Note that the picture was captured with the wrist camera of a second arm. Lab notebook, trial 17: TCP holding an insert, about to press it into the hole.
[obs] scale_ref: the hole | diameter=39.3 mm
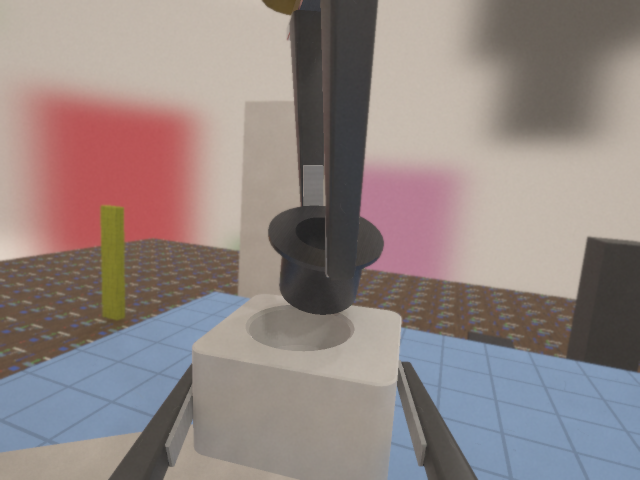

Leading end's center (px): (318, 287)
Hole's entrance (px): (300, 324)
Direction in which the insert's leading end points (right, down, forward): [-0.12, 0.84, 0.53]
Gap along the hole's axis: 8.8 mm
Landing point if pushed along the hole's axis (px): (317, 305)
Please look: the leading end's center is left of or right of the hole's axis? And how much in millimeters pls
6.6 mm right
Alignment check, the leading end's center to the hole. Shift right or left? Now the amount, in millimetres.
6.6 mm left
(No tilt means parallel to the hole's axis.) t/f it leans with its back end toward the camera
true
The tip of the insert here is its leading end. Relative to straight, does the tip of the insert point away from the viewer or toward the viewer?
away
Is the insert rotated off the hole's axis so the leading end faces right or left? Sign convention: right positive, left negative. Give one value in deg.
-4
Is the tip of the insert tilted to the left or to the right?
The tip is tilted to the left.
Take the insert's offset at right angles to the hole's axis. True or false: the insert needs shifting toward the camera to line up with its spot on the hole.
True
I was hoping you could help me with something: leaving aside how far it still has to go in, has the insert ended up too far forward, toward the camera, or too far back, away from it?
back
